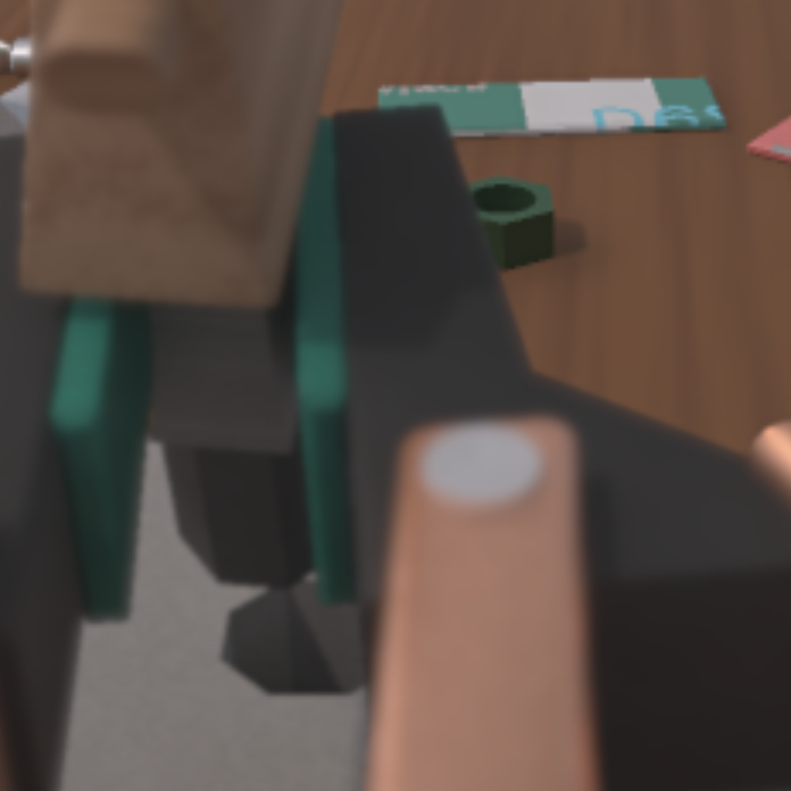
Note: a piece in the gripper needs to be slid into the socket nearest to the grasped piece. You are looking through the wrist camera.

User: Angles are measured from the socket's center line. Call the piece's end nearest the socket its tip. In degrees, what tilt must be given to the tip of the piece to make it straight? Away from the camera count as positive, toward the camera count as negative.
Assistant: -21°
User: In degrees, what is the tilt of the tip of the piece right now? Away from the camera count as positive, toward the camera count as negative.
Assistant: +21°
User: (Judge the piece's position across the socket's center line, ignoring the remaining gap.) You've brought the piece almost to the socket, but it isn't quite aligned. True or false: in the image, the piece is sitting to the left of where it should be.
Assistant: True
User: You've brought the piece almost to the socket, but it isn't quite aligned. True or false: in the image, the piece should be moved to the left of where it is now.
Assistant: False
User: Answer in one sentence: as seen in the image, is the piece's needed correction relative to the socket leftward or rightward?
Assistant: Its needed correction is rightward.
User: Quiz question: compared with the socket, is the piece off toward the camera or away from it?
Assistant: Toward it
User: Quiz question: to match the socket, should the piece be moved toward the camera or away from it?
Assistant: Away from it
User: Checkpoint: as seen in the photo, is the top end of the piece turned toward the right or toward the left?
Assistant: left
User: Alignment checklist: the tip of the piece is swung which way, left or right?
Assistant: right
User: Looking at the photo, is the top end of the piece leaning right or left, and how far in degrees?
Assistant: Left, 2°
